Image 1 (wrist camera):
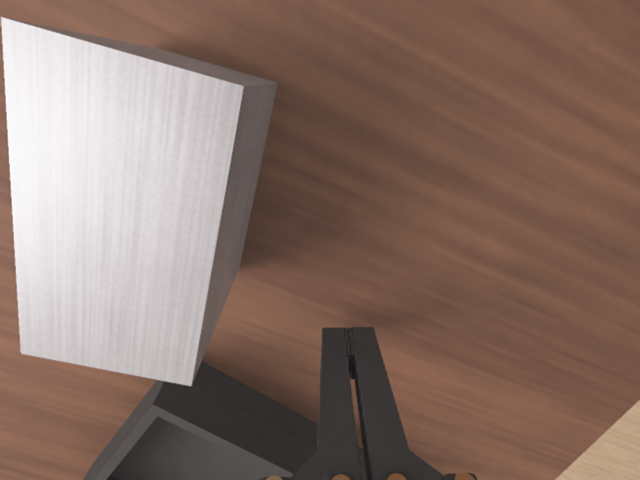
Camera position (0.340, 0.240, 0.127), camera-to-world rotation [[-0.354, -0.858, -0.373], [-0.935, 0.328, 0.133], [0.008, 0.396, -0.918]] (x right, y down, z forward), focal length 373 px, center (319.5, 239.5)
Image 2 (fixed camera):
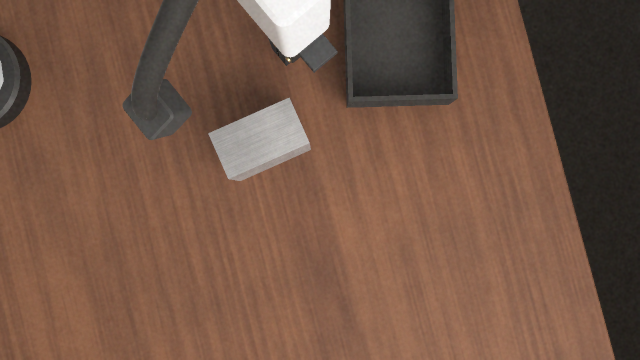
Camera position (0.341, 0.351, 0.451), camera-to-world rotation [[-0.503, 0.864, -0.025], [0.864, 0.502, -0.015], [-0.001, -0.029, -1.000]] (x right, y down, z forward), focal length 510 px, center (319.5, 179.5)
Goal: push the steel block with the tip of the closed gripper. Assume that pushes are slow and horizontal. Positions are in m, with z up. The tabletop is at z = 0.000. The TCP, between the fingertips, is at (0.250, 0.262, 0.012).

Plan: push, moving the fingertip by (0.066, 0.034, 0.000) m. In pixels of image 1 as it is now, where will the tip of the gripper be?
(182, 216)

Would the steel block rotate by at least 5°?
Yes

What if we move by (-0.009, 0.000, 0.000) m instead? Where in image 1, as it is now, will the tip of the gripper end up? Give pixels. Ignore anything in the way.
(355, 357)

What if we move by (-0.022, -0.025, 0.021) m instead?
(443, 405)
